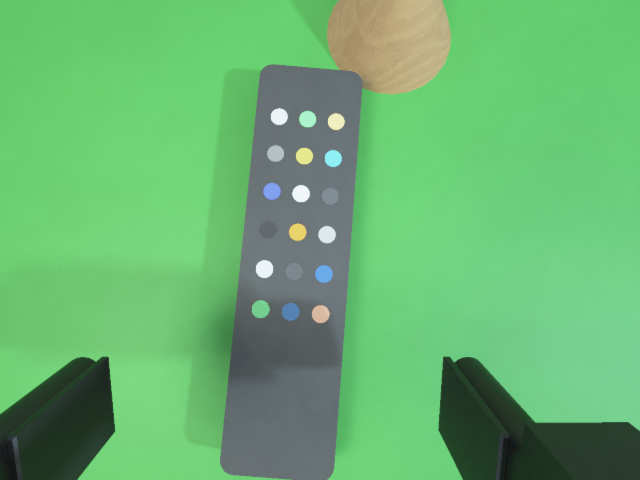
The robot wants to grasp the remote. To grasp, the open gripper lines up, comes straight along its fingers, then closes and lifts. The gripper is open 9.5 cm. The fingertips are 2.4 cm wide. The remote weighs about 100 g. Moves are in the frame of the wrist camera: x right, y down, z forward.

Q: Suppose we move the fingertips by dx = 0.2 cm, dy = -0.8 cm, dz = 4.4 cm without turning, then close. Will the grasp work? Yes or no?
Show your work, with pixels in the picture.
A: Open fingertips: (178, 328) and (410, 328)
Their height above the table: 1.2 cm
Way in: clear.
The fingers overlap it by 0.9 cm from their tips.
Width at the pads: 4.5 cm
Once gripped, the pads press on it head-on.
Weight: about 100 g
Center of mass: (296, 262)
The pads can hold that.
Answer: Yes
